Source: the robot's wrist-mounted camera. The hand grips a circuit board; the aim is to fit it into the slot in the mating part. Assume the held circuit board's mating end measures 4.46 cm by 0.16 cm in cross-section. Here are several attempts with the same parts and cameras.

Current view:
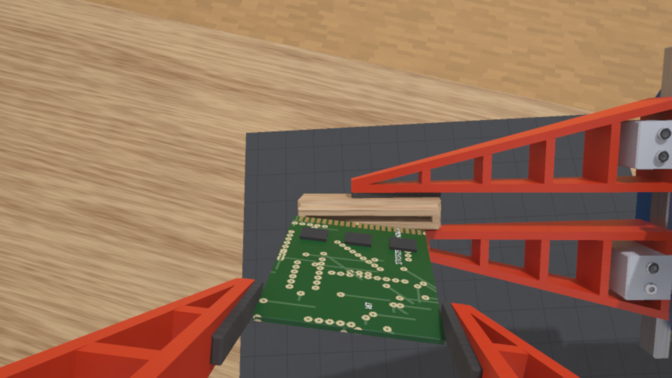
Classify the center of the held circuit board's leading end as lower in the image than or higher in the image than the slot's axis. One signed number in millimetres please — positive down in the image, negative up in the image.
0
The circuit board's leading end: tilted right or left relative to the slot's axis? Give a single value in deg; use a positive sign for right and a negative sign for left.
0
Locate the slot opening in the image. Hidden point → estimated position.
[367, 219]
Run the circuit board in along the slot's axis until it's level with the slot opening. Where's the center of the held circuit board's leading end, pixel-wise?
[359, 219]

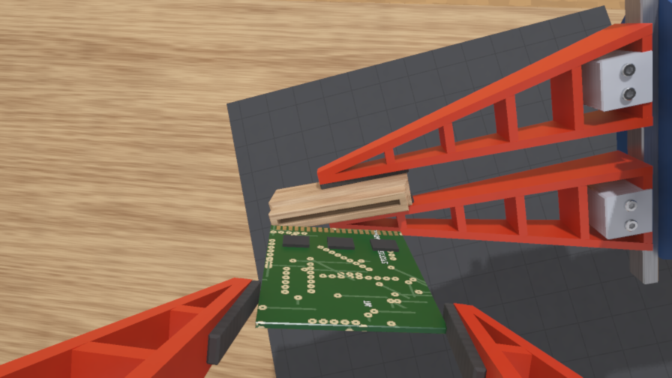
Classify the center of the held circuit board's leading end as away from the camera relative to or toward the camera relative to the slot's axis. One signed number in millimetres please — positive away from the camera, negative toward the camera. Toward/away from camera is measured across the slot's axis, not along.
2
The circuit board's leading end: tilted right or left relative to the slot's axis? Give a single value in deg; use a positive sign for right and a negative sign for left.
-8
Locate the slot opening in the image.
[337, 212]
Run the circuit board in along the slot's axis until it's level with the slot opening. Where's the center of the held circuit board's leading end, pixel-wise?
[338, 219]

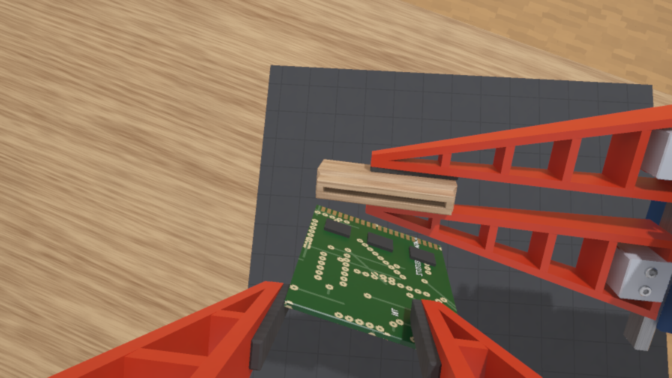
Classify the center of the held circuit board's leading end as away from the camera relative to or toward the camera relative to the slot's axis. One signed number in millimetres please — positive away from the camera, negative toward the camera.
5
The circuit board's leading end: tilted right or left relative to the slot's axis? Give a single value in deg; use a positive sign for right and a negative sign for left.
-3
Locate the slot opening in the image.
[383, 197]
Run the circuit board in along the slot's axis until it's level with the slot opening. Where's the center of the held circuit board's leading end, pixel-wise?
[380, 210]

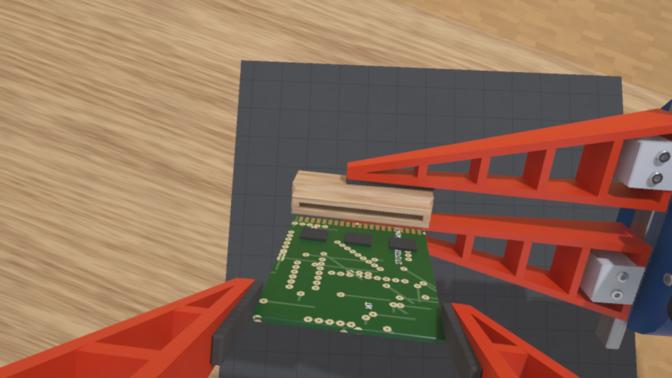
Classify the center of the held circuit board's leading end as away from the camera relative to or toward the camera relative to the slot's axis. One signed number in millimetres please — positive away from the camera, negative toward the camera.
0
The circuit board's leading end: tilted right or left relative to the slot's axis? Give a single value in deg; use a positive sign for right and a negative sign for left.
0
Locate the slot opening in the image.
[360, 212]
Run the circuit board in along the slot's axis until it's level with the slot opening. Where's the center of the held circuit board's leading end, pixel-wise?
[360, 212]

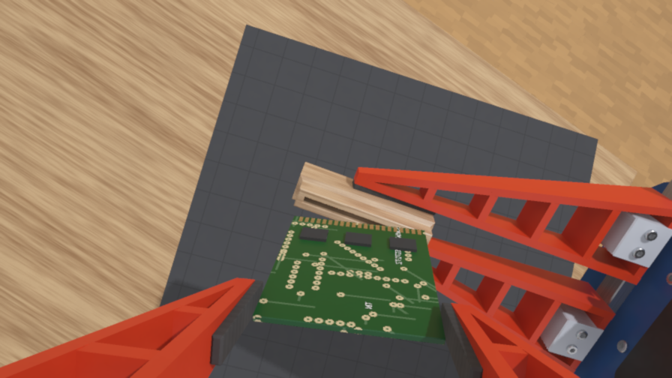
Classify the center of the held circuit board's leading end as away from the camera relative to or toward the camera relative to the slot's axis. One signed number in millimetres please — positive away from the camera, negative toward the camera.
-2
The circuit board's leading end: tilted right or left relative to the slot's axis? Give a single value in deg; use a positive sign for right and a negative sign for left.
2
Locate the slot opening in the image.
[363, 220]
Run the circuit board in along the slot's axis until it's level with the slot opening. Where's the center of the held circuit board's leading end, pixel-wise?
[359, 215]

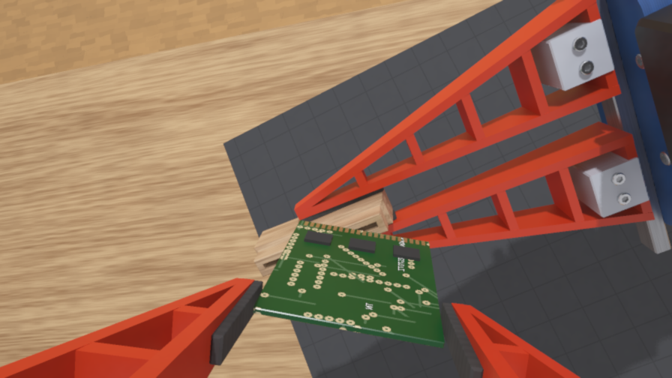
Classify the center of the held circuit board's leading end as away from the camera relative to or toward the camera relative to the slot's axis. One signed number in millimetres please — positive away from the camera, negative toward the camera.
-10
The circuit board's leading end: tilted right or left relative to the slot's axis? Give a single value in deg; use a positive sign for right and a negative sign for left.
2
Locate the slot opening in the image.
[318, 246]
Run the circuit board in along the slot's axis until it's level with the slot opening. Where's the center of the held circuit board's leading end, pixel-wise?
[363, 228]

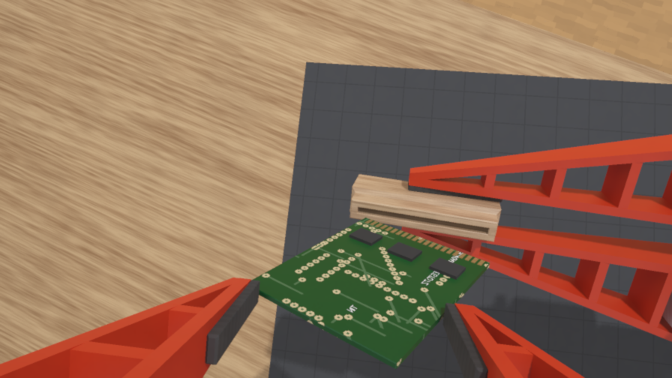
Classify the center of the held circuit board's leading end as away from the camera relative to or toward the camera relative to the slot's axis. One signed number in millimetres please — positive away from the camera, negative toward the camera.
2
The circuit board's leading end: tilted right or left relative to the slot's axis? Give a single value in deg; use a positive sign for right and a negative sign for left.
24
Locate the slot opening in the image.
[421, 220]
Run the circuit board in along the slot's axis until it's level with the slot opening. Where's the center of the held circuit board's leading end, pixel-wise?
[424, 225]

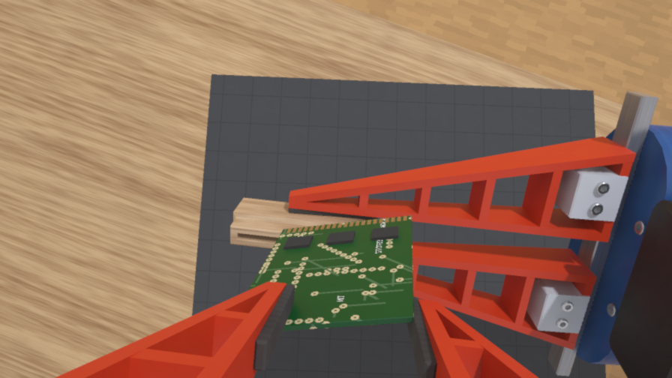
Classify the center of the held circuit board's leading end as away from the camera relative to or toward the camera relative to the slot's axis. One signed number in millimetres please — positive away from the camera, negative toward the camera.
-14
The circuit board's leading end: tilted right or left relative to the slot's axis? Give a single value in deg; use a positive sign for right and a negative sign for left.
3
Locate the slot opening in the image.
[298, 243]
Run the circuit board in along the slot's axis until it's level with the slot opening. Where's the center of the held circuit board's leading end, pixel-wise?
[346, 219]
